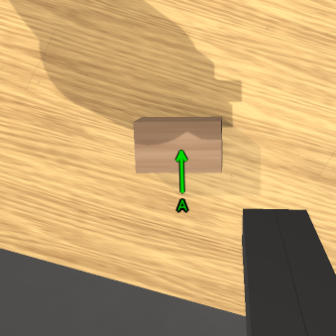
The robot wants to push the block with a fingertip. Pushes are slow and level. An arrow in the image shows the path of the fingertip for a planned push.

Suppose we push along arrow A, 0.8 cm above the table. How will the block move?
It slides along with almost no turn.
